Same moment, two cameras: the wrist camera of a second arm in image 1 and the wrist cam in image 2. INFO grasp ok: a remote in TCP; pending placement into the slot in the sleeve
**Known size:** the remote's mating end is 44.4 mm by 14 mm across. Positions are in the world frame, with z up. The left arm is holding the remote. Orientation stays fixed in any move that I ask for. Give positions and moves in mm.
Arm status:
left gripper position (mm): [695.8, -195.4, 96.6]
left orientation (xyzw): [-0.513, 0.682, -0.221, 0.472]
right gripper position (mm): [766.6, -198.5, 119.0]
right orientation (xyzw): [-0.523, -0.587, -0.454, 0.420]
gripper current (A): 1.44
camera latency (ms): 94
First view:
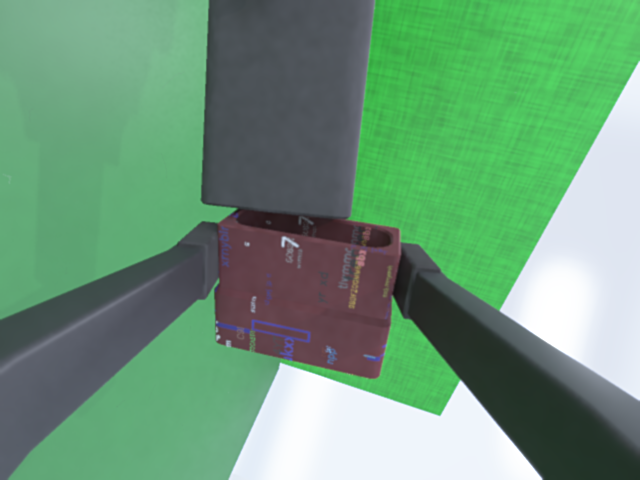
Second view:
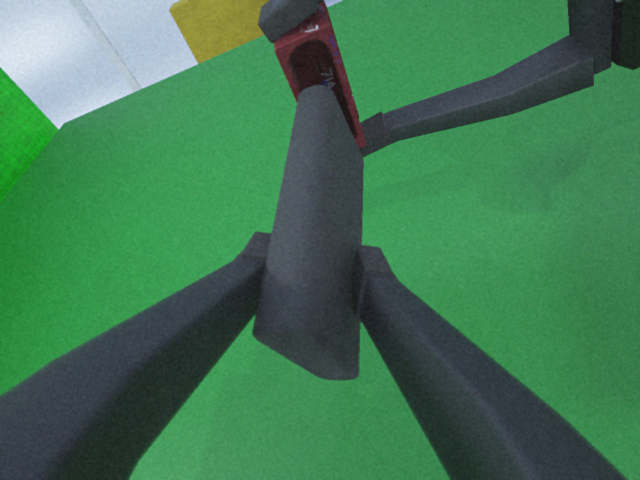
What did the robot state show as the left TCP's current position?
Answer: [695.8, -195.4, 96.6]
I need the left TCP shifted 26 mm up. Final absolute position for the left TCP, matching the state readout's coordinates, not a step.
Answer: [695.8, -195.4, 122.6]
